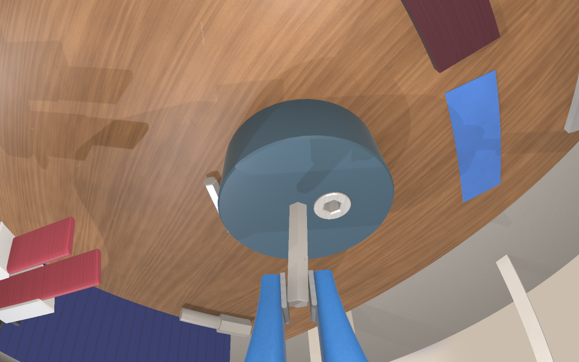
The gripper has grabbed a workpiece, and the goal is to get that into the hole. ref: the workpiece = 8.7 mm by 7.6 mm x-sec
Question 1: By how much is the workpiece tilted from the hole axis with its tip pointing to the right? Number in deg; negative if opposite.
4.6
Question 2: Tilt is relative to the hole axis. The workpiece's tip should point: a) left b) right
a
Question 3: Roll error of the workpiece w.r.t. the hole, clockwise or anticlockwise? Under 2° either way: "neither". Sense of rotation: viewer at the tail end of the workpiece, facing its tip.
Anticlockwise
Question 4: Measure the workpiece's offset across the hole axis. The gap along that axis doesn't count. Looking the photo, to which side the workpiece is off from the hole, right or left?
Left
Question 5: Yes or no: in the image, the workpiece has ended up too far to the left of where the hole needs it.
Yes
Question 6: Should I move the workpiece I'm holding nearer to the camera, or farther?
I should move it farther.
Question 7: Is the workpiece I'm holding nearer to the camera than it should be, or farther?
It's nearer than it should be.
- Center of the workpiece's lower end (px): x=298, y=207
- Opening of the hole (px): x=332, y=207
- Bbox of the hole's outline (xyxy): [324, 201, 341, 213]
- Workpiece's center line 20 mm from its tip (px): x=298, y=244
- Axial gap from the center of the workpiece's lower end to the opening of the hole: 6.6 mm
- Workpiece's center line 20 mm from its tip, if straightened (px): x=301, y=243
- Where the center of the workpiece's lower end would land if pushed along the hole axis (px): x=297, y=197
